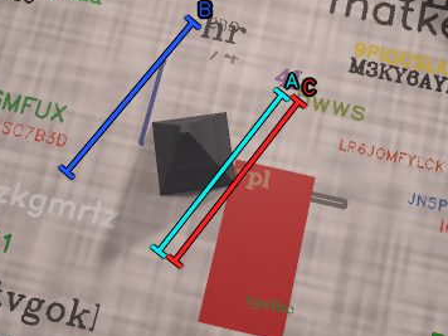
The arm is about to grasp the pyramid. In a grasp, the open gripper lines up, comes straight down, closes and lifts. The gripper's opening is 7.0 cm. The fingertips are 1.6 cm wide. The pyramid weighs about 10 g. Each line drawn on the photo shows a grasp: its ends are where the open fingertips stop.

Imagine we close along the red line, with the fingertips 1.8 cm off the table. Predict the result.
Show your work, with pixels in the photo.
Open fingertips: (174, 261) and (298, 101)
Way in: clear.
Between the pads: nothing. They close 0.2 cm to the side of it.
Answer: The fingers miss it, and close on air.
